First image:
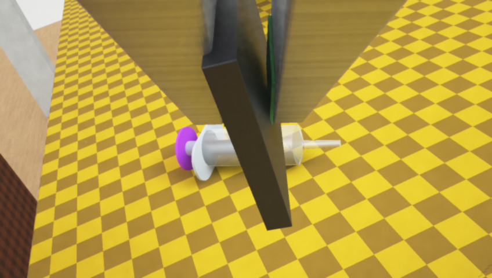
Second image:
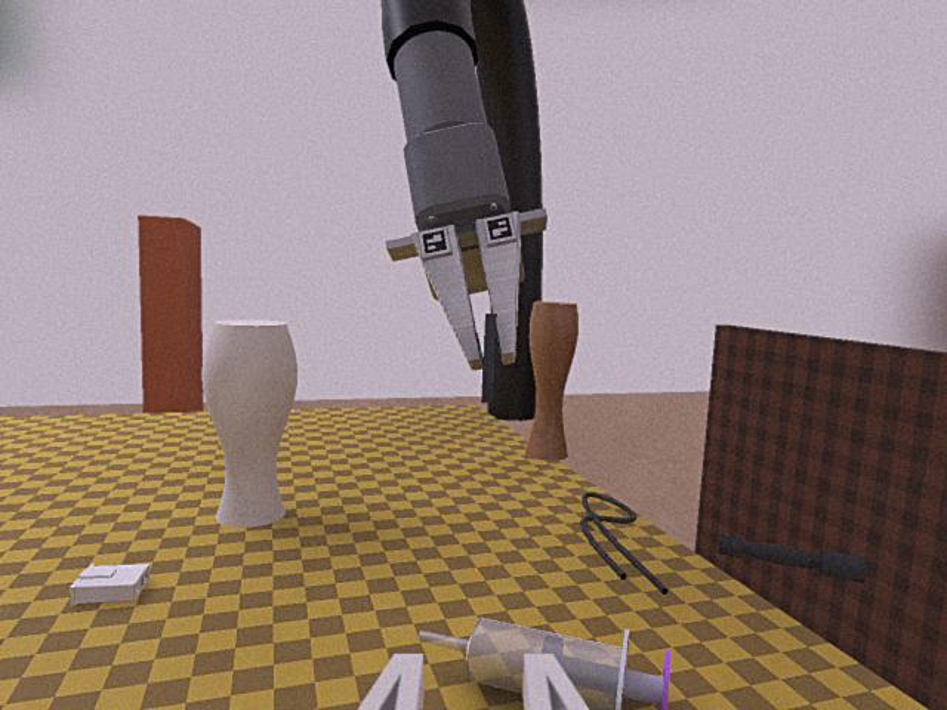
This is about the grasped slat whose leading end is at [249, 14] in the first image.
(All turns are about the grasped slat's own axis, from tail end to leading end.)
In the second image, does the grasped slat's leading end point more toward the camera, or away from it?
toward
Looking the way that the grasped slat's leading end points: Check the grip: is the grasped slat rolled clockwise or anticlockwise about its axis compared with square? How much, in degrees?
anticlockwise, 14.0°
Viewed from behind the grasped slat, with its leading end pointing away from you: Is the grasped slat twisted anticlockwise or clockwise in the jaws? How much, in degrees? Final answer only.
anticlockwise, 14.0°
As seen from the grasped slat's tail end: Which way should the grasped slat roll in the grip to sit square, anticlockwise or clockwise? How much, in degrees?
clockwise, 14.0°
